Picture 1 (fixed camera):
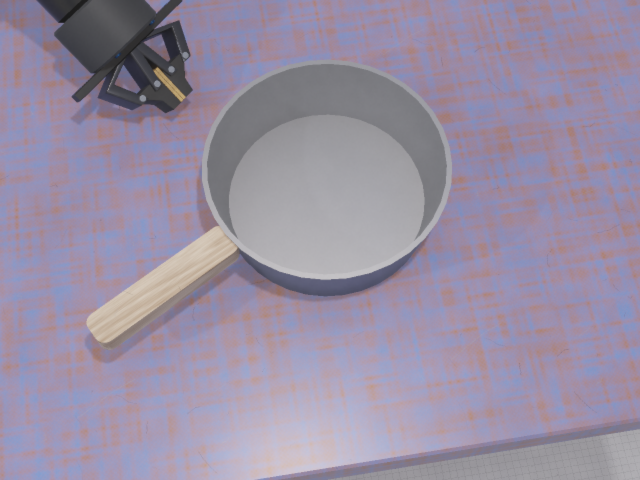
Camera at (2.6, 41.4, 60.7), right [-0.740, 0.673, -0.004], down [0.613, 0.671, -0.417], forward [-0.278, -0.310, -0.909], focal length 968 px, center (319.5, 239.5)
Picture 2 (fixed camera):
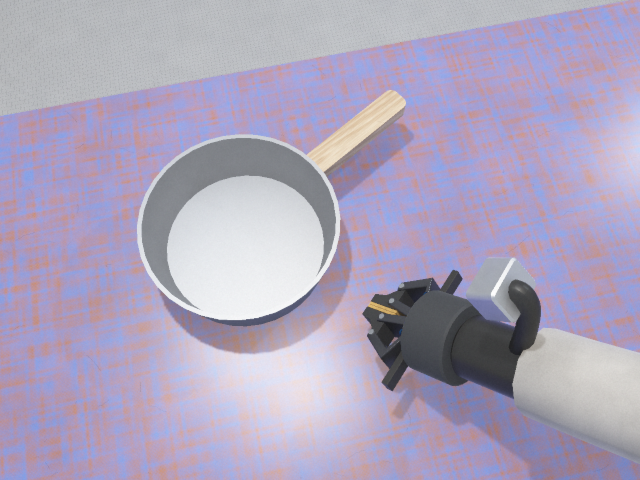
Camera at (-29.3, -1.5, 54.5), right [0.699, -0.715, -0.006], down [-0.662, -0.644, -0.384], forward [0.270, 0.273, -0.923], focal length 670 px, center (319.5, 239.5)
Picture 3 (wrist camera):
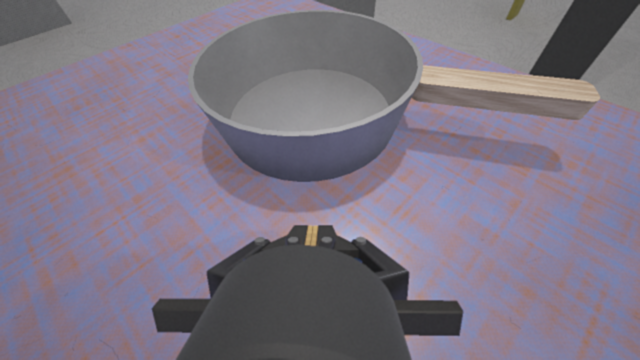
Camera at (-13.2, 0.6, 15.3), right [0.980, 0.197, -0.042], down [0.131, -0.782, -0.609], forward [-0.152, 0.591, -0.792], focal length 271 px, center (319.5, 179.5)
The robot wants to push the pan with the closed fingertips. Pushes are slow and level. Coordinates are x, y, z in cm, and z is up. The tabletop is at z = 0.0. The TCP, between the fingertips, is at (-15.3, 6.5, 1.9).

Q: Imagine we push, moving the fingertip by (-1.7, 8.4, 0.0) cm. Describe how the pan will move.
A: It slides along with almost no turn.

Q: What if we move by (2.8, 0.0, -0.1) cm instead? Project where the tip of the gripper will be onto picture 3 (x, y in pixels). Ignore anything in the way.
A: (365, 251)
